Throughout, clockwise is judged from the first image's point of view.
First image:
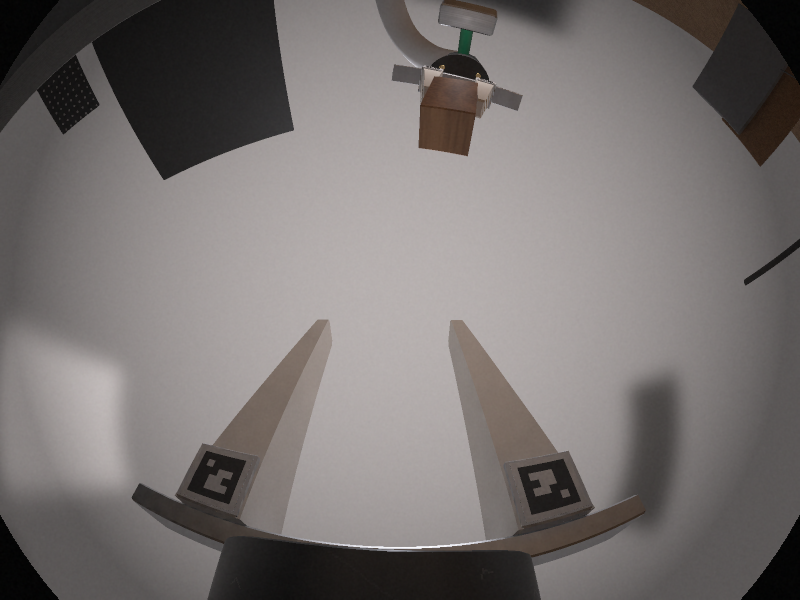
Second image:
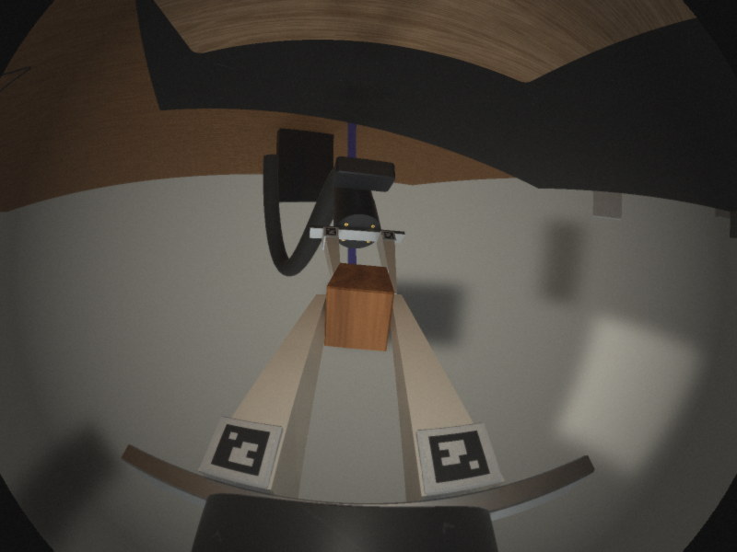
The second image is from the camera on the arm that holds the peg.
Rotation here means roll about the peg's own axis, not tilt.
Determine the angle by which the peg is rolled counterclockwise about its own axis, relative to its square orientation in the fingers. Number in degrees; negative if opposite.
5.5

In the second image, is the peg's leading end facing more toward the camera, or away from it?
Away

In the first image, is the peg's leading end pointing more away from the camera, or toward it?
Toward
